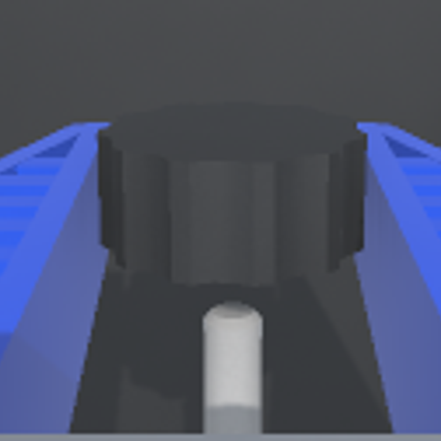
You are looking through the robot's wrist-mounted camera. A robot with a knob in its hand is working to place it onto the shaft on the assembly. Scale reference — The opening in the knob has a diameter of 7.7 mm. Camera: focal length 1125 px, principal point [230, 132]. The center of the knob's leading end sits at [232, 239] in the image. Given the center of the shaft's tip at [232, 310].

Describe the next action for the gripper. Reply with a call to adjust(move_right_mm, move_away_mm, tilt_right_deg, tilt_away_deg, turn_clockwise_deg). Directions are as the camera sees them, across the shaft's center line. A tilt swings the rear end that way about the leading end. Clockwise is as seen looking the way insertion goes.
adjust(0.1, 0.0, 0, 0, 0)
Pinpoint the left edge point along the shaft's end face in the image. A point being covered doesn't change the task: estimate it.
[212, 310]
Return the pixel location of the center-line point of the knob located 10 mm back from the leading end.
[232, 161]
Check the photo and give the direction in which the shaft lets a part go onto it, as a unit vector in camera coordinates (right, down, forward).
[0.00, 0.97, 0.23]
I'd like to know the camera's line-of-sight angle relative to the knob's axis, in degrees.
71
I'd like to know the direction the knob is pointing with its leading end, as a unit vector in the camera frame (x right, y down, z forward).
[0.00, 0.97, 0.23]
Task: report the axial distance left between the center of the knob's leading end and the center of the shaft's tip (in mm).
9.5
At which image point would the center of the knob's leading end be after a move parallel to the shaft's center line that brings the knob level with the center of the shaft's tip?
[232, 310]
